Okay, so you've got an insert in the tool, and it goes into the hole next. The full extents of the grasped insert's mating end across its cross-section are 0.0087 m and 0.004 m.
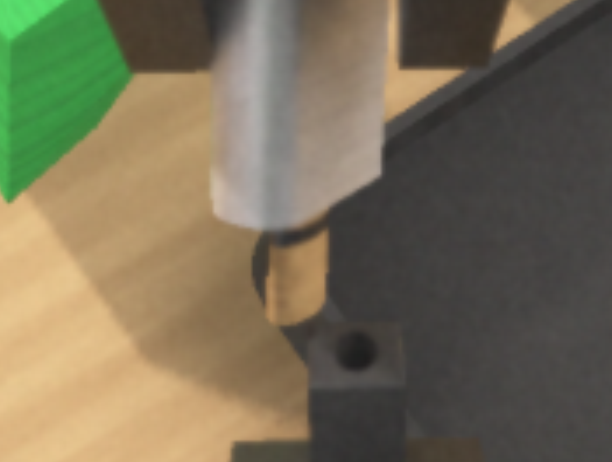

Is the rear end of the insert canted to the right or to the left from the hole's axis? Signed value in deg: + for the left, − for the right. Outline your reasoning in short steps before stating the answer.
Tip at (296, 309)
20 mm back along its center line: (301, 109)
If it were straight, that would be at (291, 107)
The difference has a component of 10.6 px to the right
At about 10.96 px/mm, that's 10.6 / 10.96 = 1.0 mm
Its rear end leans asin(1.0 / 20) = 3° that way, so its tip points to the left
=> -3

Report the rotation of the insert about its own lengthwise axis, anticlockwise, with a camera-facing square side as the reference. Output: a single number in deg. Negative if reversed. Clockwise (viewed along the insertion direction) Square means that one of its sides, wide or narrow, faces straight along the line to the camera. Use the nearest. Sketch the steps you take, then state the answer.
Across its tip, its midline runs from (280, 305) to (313, 314)
Square to the camera, that would run from (277, 309) to (315, 310)
So it's rolled about 31° clockwise
=> -31

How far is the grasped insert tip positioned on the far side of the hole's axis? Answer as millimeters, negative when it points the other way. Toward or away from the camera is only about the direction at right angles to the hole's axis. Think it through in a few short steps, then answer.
Tip at (296, 309), hole at (355, 350)
Gap along the axis ≈ 1.3 mm
Pushed straight in, it lands at (297, 322)
Its miss has a component of 29.3 px further from the camera
Scale that way ≈ 4.37 px/mm
Offset = 29.3 / 4.37 = 6.7 mm
=> 6.7

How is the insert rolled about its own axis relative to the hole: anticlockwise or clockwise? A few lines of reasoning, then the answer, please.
Across its tip, its midline runs from (280, 305) to (313, 314)
Matched to the hole, that would run from (277, 309) to (315, 310)
So it's rolled about 30° clockwise
=> clockwise
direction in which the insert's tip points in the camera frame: [-0.04, 0.84, 0.54]
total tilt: 3°
